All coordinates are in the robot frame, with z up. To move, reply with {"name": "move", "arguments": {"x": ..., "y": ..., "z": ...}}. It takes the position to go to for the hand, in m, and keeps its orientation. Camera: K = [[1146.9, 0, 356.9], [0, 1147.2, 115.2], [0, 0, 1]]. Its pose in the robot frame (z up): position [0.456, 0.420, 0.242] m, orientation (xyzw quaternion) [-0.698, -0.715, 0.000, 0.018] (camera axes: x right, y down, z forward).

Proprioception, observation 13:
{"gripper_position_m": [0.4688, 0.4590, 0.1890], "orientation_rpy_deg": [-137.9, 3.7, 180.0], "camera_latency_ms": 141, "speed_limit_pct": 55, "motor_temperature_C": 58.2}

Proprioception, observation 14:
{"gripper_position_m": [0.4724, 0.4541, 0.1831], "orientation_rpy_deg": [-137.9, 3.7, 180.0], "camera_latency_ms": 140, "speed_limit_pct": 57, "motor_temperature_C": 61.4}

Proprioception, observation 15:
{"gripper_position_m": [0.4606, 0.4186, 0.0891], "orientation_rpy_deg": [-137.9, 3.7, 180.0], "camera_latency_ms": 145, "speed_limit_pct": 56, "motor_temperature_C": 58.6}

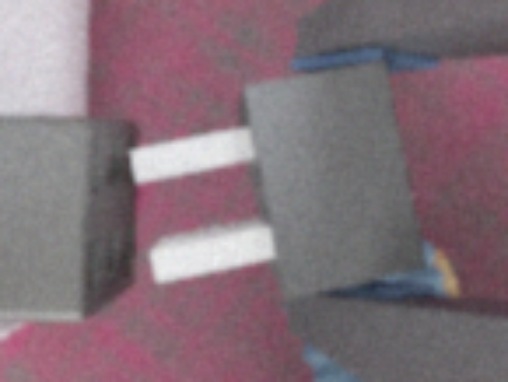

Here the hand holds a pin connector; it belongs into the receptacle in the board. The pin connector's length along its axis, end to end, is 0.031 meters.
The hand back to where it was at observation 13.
{"name": "move", "arguments": {"x": 0.4688, "y": 0.4590, "z": 0.1890}}
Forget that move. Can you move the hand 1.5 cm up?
{"name": "move", "arguments": {"x": 0.4606, "y": 0.4186, "z": 0.1041}}
